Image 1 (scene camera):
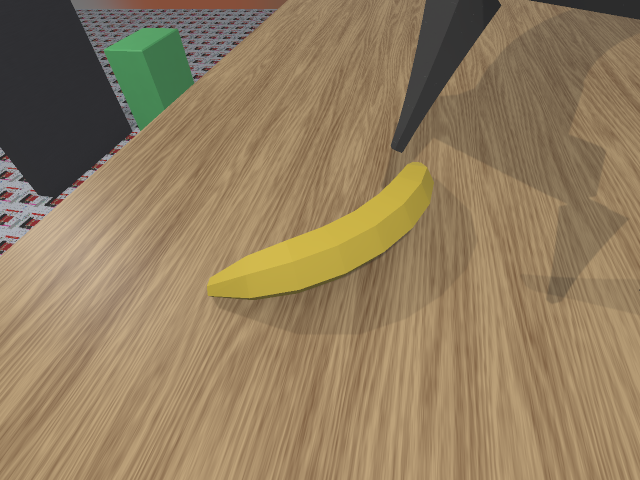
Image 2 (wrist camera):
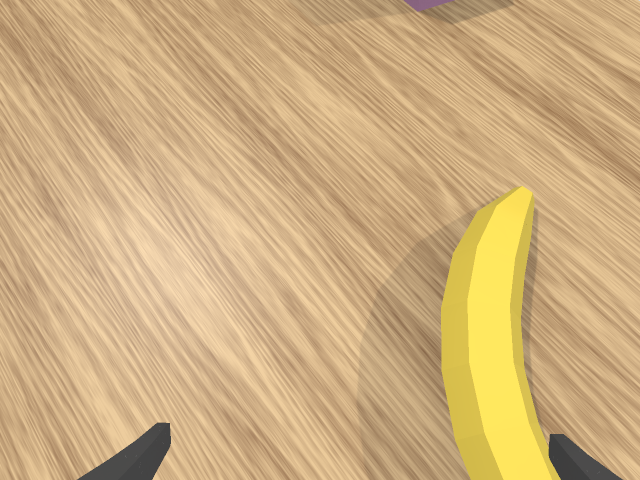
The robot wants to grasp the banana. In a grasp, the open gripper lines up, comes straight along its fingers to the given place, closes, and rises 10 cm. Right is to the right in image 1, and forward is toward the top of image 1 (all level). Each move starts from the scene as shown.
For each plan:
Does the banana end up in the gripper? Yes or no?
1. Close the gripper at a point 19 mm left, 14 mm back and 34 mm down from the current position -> No
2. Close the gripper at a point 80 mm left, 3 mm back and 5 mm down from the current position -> No
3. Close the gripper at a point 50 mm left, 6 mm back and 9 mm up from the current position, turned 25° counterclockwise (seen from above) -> No
